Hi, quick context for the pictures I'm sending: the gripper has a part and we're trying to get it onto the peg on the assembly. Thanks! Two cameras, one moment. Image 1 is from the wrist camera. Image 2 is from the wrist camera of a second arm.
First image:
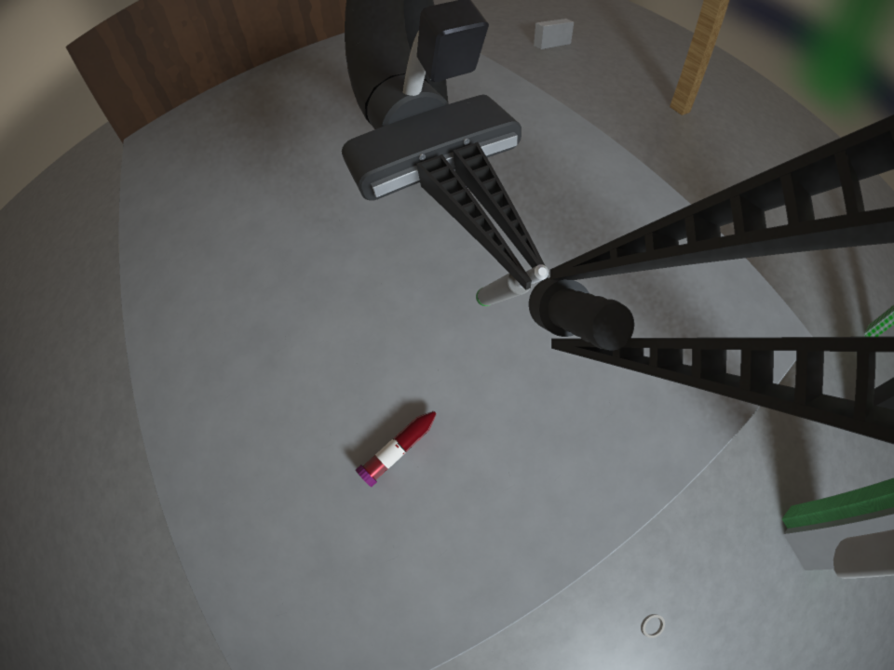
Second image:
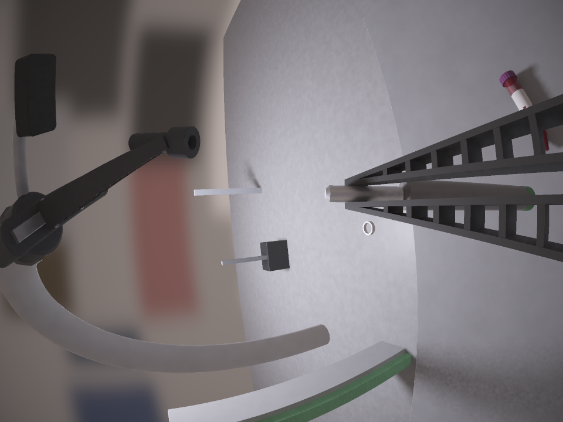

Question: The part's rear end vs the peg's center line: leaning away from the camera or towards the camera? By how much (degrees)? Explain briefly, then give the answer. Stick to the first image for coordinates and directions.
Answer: Leading end at (553, 303)
30 mm back along its center line: (588, 316)
If it were straight, that would be at (593, 295)
The difference has a component of 9.9 px towards the camera
At about 3.17 px/mm, that's 9.9 / 3.17 = 3.1 mm
Its rear end leans asin(3.1 / 30) = 6° that way, so its leading end points away from the camera
Answer: towards, 6 deg
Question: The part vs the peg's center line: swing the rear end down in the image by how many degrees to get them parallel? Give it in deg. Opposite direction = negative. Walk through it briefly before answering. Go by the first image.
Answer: Leading end at (553, 303)
30 mm back along its center line: (588, 316)
If it were straight, that would be at (593, 295)
The difference has a component of 18.8 px down in the image
At about 3.61 px/mm, that's 18.8 / 3.61 = 5.2 mm
Its rear end leans asin(5.2 / 30) = 10° that way, so its leading end points up in the image
Answer: -10
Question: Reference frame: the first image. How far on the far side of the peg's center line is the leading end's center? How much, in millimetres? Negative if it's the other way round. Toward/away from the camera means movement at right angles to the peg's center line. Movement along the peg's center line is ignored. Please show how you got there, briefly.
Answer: The first image: leading end at (553, 303), peg at (542, 271)
The second image: leading end at (192, 142), peg at (325, 193)
Let g be the gap along the axis, d the offset away from the first image's camera, and s the offset downward in the first image
s ≈ 14.0 mm
In the first image it looks -0.9 mm out along the axis: 0.38 g + 0.92 d - 0.08 s = -0.9
In the second image it looks 72.1 mm out along the axis: 0.99 g + 0.14 s = 72.1
Solving: g = 70.8 mm, d = -29.0 mm
Answer: -29.0
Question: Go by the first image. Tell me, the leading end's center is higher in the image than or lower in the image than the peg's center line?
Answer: lower
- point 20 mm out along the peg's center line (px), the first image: (556, 265)
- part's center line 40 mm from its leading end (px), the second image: (140, 142)
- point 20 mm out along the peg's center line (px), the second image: (283, 193)
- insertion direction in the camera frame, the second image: [1.00, 0.00, -0.03]
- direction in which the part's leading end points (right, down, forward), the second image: [0.97, 0.12, -0.19]
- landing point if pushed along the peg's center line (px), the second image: (321, 139)
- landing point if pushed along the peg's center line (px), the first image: (501, 314)
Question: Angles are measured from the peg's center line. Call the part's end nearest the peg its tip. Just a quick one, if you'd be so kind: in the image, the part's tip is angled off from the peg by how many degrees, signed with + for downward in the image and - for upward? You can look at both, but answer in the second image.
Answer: +5°
